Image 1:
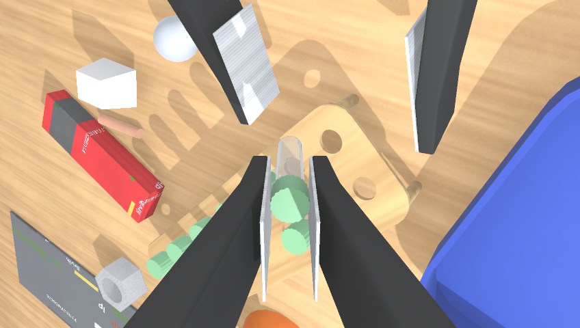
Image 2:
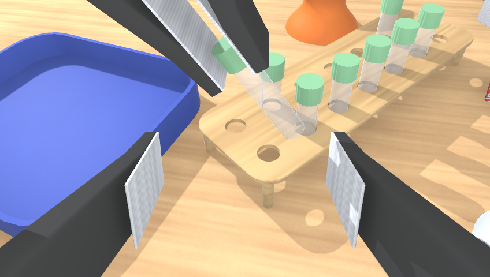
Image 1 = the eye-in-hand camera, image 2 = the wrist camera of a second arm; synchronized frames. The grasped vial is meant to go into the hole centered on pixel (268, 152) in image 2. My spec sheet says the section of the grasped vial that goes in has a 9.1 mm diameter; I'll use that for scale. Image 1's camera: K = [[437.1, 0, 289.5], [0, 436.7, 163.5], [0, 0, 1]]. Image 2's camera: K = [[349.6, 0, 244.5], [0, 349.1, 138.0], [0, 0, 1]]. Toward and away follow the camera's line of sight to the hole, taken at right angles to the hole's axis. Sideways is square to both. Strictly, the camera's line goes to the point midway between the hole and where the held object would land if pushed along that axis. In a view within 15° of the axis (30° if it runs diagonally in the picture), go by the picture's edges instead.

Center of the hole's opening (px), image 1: (330, 141)
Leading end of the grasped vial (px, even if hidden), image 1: (290, 146)
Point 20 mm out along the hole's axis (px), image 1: (305, 158)
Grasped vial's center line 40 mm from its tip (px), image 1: (290, 194)
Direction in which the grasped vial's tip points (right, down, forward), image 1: [0.00, -0.40, 0.92]
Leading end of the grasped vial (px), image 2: (294, 131)
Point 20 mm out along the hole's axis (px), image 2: (268, 118)
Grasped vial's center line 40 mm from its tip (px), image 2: (237, 58)
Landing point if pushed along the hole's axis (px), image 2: (293, 154)
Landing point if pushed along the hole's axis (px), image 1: (307, 135)
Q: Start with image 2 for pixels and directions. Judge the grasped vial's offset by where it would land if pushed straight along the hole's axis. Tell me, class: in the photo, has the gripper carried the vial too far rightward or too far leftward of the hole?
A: It has carried it too far rightward.
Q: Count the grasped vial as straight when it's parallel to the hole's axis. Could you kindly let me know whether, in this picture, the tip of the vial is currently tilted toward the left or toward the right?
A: The tip is tilted toward the right.
